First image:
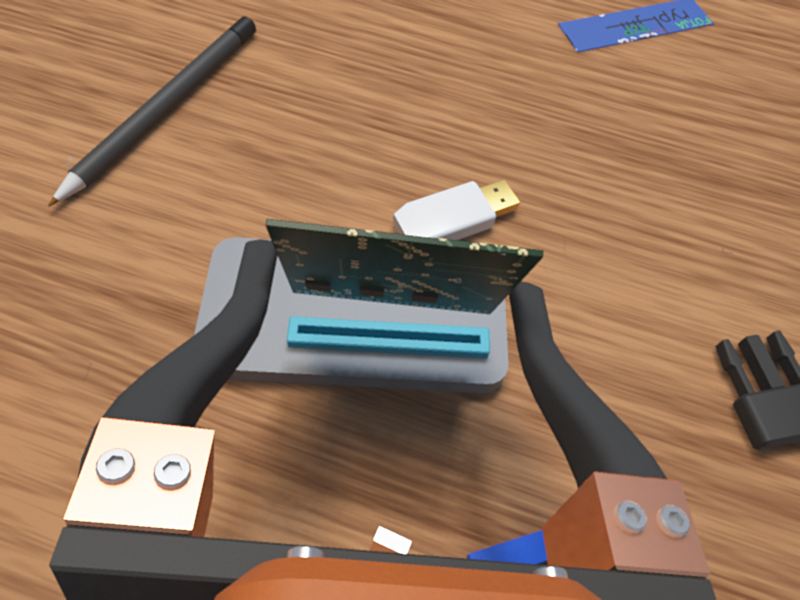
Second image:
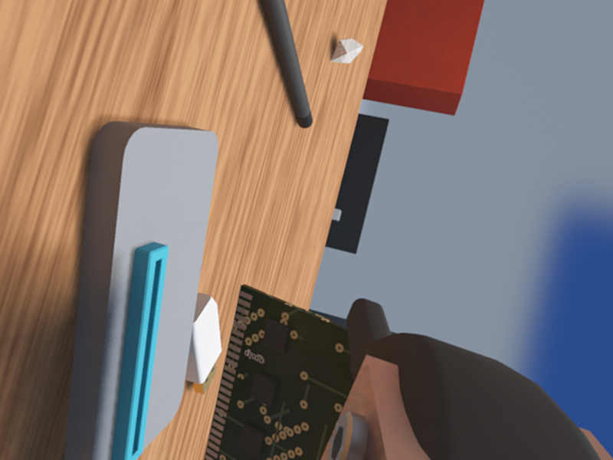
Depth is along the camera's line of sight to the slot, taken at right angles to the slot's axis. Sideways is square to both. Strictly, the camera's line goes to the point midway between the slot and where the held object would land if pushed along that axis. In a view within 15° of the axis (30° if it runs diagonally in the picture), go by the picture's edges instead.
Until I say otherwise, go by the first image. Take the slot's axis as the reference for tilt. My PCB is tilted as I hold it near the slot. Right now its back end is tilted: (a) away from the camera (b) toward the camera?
b

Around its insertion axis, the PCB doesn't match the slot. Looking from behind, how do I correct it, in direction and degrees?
Counter-clockwise by 2.5°

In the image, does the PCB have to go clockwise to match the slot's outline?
No.

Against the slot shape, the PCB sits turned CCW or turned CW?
CW

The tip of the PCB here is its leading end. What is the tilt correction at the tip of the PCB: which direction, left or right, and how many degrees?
Right, 1.7°

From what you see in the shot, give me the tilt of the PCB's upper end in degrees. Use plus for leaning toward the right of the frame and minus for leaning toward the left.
1.7°
